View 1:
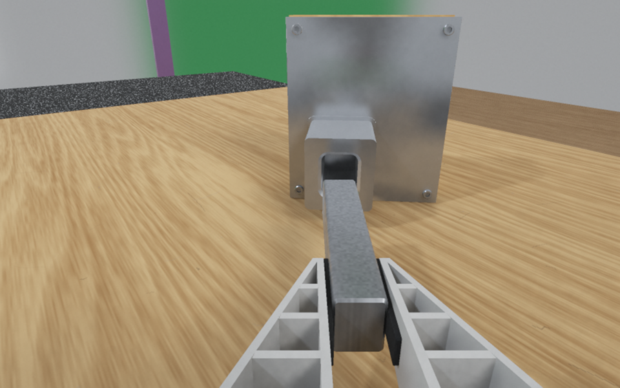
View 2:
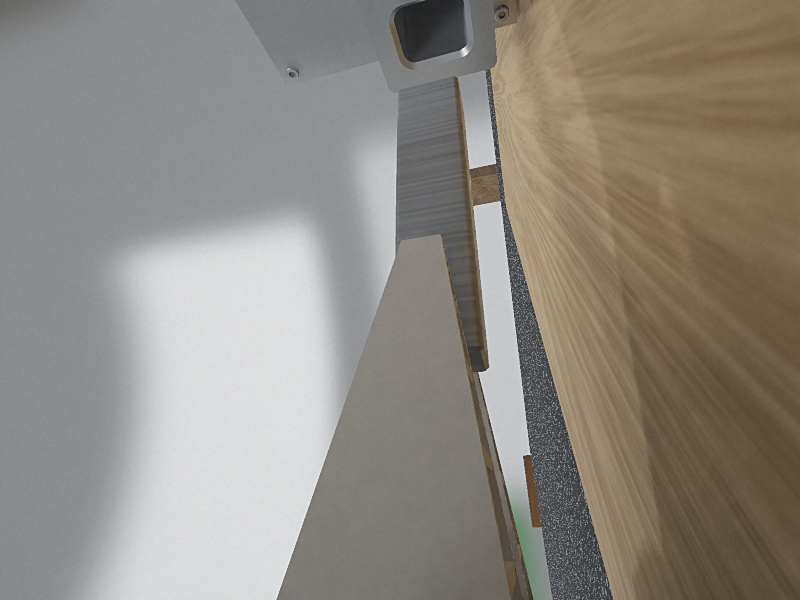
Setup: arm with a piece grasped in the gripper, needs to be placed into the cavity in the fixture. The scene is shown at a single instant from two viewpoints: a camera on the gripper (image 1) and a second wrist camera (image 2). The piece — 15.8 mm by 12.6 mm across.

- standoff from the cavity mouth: 27.7 mm
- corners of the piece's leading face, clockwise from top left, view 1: [324, 180], [353, 180], [351, 213], [323, 213]
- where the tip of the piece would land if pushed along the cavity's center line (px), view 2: [426, 34]
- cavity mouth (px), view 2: [432, 33]
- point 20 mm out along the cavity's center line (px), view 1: [338, 193]
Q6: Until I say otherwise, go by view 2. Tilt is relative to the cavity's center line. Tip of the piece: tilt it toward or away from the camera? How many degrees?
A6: Toward, 5°
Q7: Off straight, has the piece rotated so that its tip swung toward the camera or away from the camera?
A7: Away from the camera
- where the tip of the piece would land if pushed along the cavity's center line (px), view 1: [339, 172]
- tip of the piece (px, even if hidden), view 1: [338, 197]
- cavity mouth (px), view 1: [339, 176]
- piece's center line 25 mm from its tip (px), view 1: [343, 227]
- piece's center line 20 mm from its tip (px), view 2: [433, 156]
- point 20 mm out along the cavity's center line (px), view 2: [436, 81]
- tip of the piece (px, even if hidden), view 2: [431, 102]
